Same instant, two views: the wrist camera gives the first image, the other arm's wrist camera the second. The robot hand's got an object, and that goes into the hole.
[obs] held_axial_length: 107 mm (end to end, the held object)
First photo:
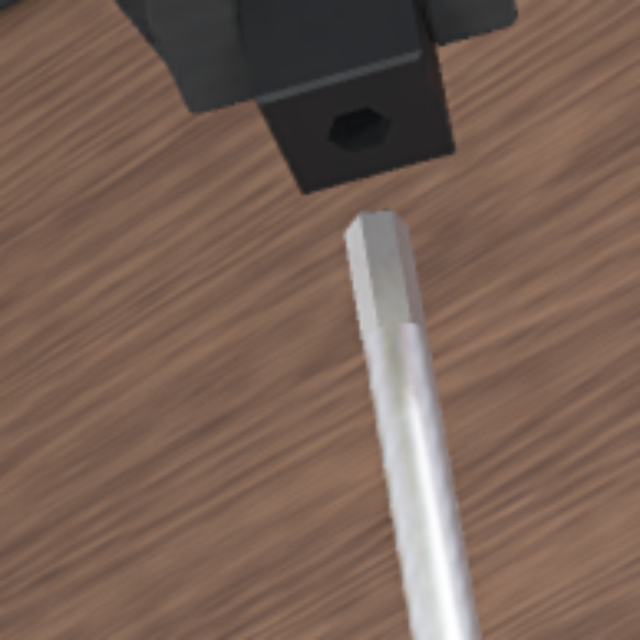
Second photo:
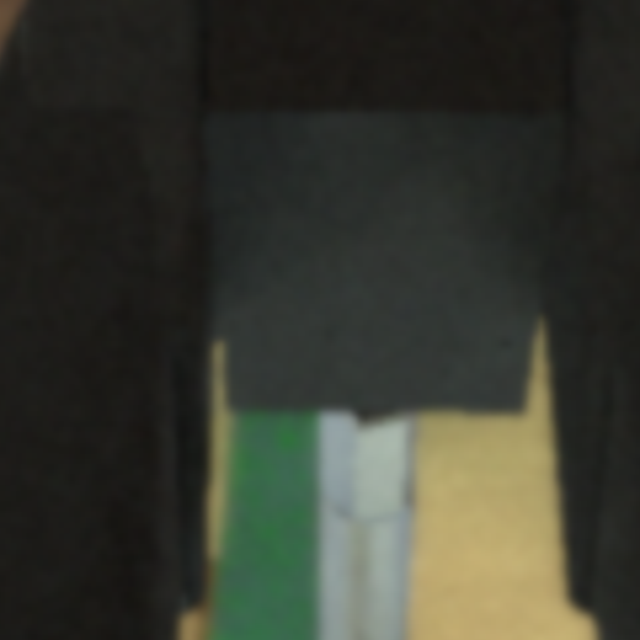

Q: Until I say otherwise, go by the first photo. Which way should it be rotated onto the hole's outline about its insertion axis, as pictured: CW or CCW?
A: CCW
